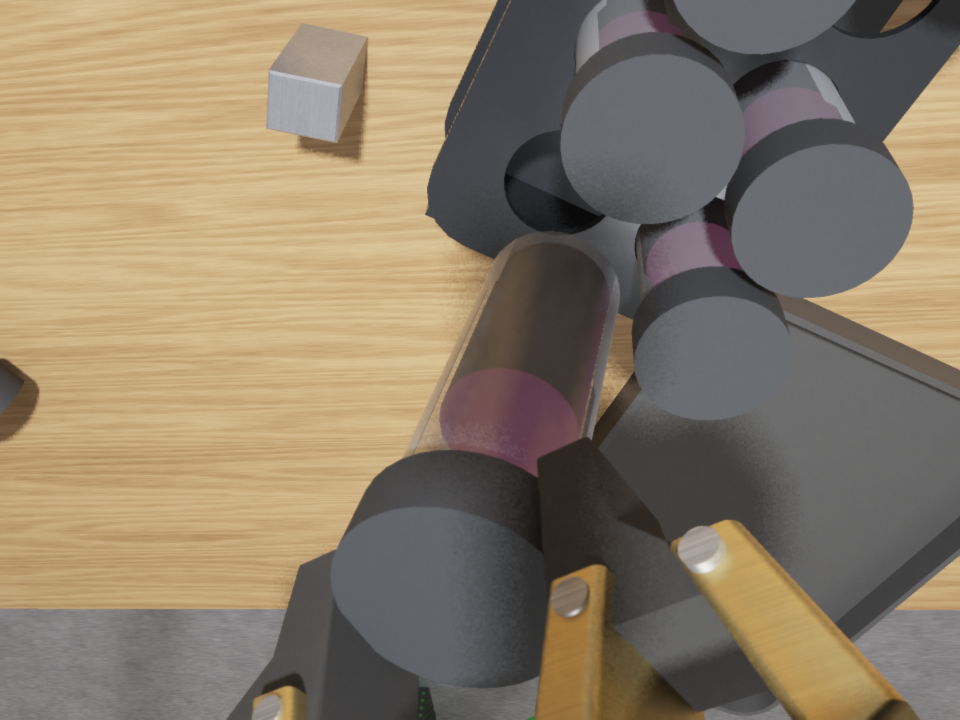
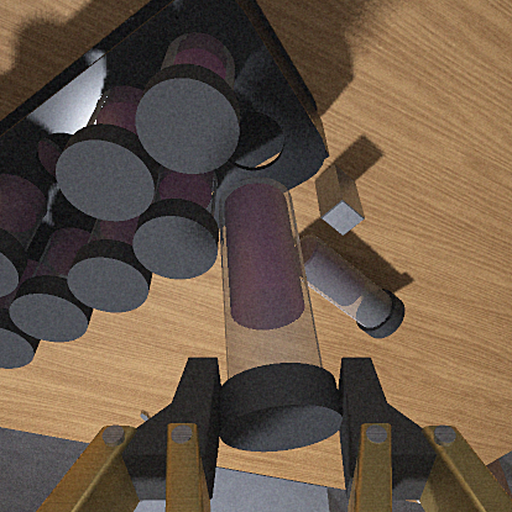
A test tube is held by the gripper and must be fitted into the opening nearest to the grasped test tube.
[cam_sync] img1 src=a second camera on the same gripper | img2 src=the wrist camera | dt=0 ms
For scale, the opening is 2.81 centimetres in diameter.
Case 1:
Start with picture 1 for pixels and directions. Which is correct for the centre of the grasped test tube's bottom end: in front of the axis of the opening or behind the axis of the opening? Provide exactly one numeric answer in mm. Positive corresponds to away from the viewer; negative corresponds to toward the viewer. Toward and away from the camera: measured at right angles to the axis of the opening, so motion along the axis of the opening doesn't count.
0.5
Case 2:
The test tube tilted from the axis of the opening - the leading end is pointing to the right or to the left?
Right
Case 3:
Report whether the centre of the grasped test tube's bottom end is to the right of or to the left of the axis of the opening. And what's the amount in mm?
1.0 mm left
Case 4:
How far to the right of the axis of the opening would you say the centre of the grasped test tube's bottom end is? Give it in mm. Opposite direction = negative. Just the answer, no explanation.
-1.0
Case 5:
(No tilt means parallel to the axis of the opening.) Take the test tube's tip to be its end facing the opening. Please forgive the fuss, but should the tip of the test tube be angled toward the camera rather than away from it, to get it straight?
Yes
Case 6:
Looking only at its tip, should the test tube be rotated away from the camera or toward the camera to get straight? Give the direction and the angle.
Toward the camera, 5°
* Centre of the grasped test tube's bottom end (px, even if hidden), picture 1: x=553, y=290
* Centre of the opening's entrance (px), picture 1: x=561, y=184
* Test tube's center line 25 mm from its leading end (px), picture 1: x=532, y=354
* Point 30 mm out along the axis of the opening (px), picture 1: x=559, y=248
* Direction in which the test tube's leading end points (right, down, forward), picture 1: [0.22, -0.53, 0.82]
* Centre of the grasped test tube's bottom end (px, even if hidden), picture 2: x=255, y=203
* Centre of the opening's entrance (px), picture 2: x=252, y=142
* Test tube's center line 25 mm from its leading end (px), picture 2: x=261, y=255
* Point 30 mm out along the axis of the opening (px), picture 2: x=252, y=180
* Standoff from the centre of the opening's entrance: 45.8 mm
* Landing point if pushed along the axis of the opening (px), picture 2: x=255, y=142
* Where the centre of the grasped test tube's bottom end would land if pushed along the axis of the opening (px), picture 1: x=557, y=186
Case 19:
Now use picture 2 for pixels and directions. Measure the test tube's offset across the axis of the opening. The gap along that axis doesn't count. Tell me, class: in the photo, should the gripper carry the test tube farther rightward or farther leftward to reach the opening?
It should carry it farther leftward.
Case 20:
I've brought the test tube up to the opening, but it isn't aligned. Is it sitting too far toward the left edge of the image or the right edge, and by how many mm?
The right edge, 1.1 mm
